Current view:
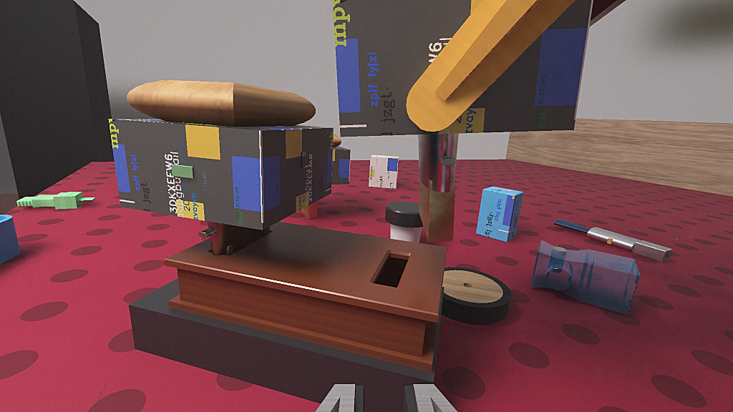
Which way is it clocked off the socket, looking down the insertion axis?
Counterclockwise
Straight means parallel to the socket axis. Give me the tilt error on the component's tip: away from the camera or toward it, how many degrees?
Away from the camera, 3°
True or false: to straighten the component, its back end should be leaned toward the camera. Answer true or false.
false
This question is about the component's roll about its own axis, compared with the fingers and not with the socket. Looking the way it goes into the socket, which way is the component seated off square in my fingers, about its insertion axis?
Counterclockwise
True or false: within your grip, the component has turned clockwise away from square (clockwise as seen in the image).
False
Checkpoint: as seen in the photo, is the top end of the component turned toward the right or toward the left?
left
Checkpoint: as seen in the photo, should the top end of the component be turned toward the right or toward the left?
right
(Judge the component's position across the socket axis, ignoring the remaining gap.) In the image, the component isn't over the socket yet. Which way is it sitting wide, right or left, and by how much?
Right, 13.5 mm
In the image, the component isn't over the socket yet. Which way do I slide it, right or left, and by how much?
Left, 13.5 mm
